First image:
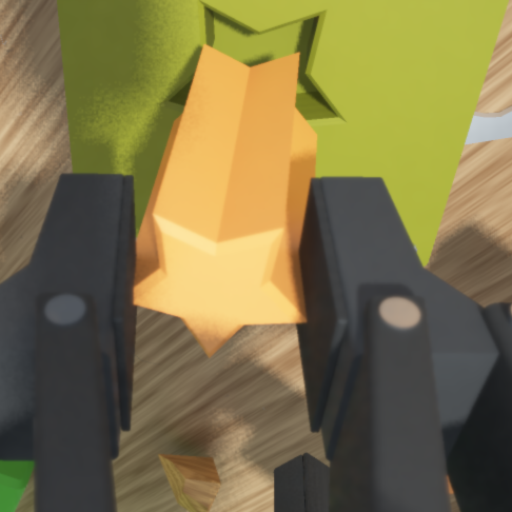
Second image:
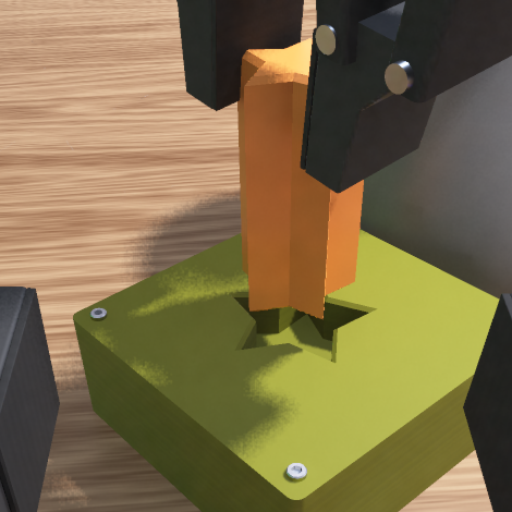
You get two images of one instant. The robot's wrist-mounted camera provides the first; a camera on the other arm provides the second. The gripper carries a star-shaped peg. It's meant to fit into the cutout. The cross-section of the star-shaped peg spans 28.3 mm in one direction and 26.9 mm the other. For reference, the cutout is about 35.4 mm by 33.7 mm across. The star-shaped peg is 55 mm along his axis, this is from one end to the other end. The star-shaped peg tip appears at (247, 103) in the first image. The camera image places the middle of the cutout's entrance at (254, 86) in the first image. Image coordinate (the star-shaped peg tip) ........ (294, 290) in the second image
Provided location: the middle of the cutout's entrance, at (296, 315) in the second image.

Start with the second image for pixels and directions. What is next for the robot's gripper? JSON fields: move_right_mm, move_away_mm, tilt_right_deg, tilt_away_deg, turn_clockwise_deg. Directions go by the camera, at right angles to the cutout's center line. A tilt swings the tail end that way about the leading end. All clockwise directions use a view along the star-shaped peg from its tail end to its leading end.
{"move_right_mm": 0.7, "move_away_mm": -0.4, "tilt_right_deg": 0, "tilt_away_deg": 0, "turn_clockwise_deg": 0}
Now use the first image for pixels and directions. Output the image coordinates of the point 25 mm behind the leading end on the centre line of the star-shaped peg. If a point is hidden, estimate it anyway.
(234, 175)
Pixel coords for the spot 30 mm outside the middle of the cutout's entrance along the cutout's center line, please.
(240, 168)
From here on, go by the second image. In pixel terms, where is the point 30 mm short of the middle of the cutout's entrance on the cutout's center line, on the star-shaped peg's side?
(299, 207)
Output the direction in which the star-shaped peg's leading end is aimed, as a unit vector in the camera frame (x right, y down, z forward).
[0.03, 0.73, 0.68]
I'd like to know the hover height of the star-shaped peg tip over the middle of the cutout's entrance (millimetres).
7.2
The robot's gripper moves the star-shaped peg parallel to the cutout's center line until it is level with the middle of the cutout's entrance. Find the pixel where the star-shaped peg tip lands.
(294, 314)
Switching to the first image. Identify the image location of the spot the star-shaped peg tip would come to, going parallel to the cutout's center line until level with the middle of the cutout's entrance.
(250, 86)
